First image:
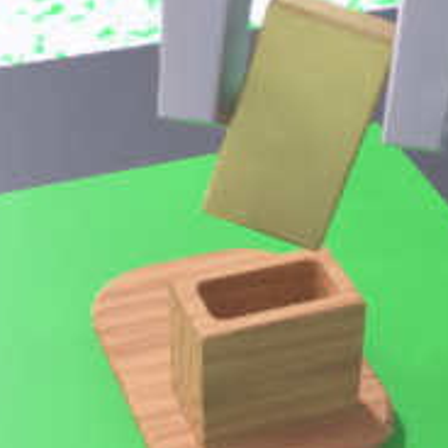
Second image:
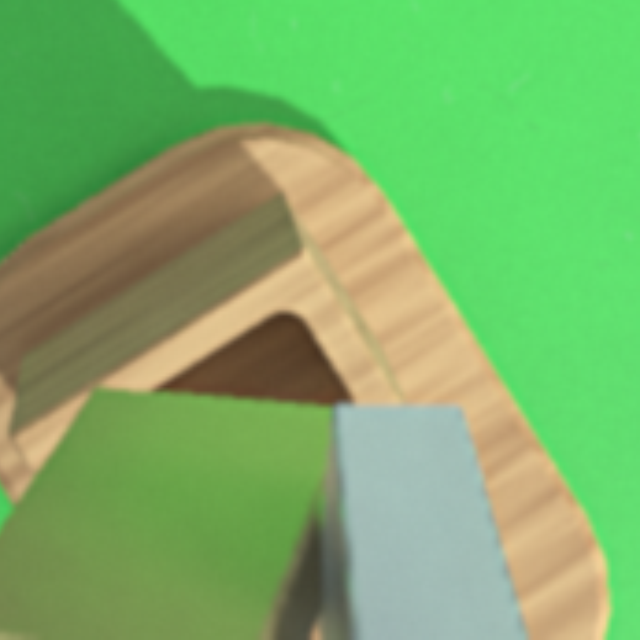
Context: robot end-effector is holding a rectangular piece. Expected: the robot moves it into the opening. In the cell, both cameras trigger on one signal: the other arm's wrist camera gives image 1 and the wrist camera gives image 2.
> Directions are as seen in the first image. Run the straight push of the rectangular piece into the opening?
No. Swing the rectangular piece's back end 16° to the left and 5° toward the viewer, pivoting on its tip. Roll it 32° anticlockwise, as seen from its back end. Move the rectangular piece 0.3 cm away from the viewer. Then slide it straight in.
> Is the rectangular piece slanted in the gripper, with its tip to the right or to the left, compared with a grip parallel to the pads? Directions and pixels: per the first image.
left
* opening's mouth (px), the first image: (266, 288)
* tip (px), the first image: (263, 223)
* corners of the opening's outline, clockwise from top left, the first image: (191, 282), (316, 256), (342, 294), (214, 322)
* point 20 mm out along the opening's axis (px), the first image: (270, 171)
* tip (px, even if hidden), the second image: (223, 446)
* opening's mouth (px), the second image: (212, 432)
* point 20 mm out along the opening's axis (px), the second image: (223, 530)
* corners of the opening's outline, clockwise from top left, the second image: (57, 448), (293, 299), (366, 416), (131, 566)
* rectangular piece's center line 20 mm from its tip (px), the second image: (145, 603)
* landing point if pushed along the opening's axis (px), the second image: (215, 388)
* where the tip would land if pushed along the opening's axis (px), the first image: (260, 301)
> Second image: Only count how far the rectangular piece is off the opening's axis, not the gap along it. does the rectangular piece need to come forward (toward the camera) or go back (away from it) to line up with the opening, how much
back, 3 mm
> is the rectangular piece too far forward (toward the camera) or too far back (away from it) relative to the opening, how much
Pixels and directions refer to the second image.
too far forward, 3 mm
